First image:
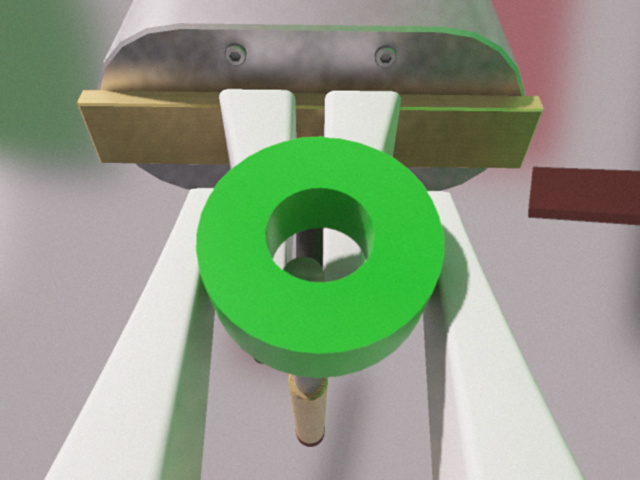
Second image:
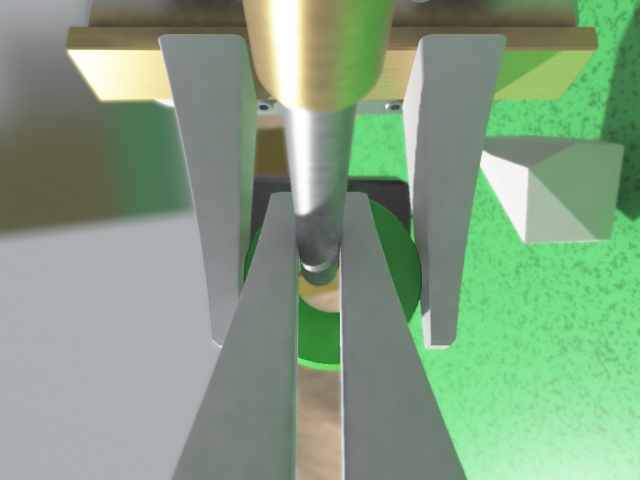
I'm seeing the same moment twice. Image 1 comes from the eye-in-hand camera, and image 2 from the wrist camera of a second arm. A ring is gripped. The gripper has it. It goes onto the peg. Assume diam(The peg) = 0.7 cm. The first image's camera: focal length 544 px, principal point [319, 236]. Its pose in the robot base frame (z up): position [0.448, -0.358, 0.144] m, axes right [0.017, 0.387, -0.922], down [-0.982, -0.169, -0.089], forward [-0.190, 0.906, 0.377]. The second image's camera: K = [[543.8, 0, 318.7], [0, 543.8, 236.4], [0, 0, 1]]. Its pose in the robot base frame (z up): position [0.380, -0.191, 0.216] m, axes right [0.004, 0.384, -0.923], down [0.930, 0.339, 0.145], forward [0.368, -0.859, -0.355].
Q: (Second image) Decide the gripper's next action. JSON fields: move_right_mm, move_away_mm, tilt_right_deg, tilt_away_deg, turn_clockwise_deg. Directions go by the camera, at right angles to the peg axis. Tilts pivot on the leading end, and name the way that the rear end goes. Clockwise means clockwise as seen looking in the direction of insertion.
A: {"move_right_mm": -2.7, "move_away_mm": 0.3, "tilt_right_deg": 0, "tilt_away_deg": 0, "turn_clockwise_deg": 0}
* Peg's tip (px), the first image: [303, 275]
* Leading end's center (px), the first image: [319, 269]
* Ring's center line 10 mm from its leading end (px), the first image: [319, 239]
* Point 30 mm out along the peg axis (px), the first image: [297, 162]
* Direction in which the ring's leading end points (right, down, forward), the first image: [-0.01, 0.49, 0.87]
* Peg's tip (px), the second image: [319, 268]
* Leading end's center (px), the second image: [332, 272]
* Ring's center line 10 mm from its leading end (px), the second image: [331, 285]
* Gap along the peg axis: 1.4 mm
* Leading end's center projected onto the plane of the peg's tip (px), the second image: [333, 270]
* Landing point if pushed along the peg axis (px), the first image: [319, 273]
